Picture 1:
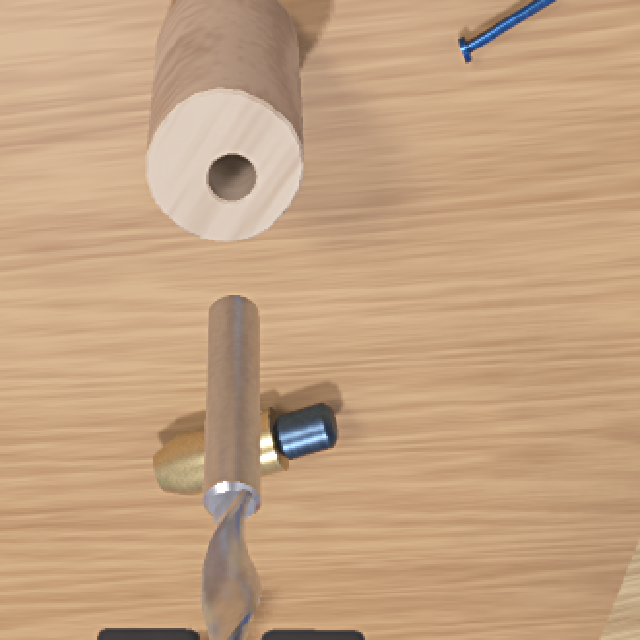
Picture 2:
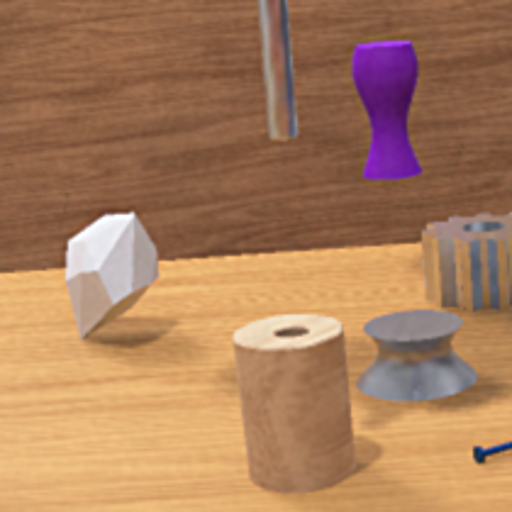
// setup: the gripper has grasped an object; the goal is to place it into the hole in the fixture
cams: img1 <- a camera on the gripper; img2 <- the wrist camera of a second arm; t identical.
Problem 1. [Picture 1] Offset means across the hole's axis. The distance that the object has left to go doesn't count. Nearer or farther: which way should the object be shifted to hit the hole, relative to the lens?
Farther
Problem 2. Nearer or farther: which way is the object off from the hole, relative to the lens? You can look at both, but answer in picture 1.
Nearer
